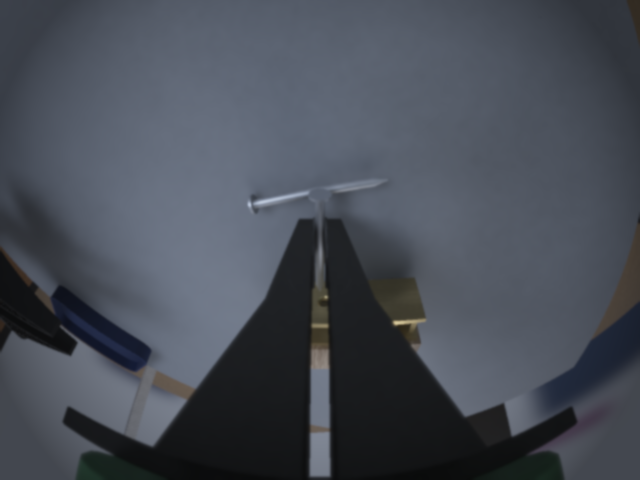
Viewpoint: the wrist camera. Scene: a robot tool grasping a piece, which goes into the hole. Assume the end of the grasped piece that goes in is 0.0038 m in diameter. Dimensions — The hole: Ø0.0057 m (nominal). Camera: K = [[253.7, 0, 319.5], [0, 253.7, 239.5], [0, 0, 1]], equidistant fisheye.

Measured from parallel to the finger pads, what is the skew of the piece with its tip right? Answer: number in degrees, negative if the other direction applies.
0

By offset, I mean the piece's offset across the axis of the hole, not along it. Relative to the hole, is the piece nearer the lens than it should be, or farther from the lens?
Farther

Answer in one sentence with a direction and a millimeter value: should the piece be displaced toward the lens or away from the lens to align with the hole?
It should be displaced 5.2 mm toward the lens.

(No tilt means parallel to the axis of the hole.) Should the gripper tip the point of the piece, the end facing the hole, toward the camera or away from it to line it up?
Toward the camera

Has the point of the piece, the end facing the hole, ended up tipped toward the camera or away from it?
Away from it

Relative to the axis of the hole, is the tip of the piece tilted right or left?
left

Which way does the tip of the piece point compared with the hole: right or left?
Left
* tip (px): (319, 291)
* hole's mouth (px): (324, 301)
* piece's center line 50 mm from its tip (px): (319, 207)
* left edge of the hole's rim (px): (318, 302)
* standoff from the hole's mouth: 1.9 mm
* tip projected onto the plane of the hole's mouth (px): (320, 293)
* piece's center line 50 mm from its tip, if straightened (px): (310, 206)
